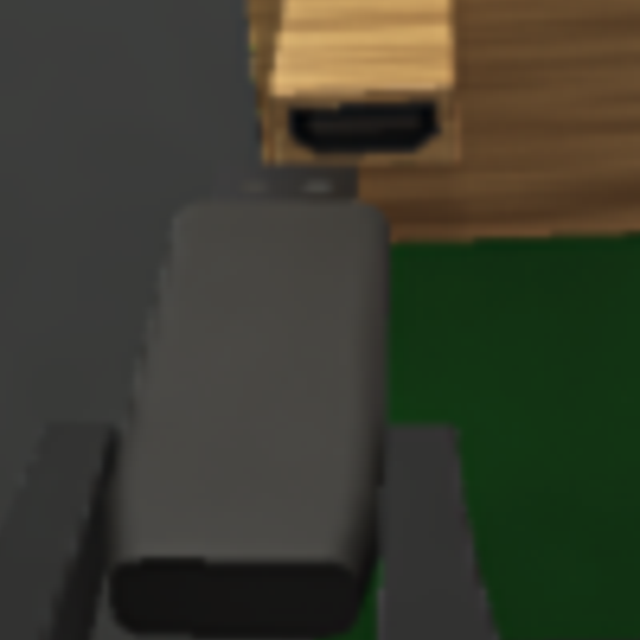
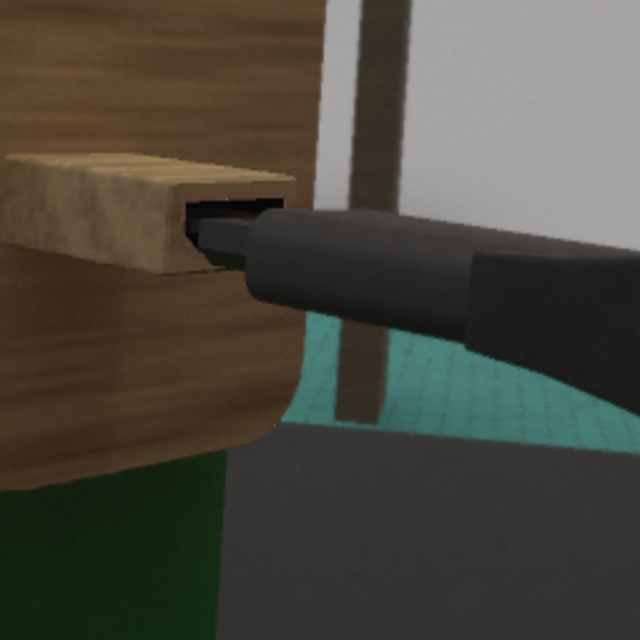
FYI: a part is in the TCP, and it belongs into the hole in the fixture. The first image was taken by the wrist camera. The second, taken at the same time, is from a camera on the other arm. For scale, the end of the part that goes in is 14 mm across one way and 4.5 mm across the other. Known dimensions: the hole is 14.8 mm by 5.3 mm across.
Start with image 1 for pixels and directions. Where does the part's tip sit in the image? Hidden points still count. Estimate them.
(289, 182)

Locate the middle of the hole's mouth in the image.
(364, 128)

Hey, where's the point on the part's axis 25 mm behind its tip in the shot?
(266, 352)

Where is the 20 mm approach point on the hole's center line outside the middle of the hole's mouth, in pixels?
(358, 246)

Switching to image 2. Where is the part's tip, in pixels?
(246, 241)

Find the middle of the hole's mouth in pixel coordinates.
(234, 224)

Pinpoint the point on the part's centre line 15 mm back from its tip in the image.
(364, 262)

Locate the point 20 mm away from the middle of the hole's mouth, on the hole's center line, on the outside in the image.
(383, 250)

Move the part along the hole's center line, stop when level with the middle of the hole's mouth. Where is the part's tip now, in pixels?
(184, 230)

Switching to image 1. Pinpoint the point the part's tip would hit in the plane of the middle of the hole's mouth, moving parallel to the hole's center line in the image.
(295, 134)

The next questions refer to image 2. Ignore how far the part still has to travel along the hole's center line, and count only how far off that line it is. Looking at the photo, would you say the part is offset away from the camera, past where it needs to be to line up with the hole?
No

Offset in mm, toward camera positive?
7.1 mm

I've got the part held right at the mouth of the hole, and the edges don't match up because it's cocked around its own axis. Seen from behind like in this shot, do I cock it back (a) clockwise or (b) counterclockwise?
b

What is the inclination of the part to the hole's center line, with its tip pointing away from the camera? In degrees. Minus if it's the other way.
0

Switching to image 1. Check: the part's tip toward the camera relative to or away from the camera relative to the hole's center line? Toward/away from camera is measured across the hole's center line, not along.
Away
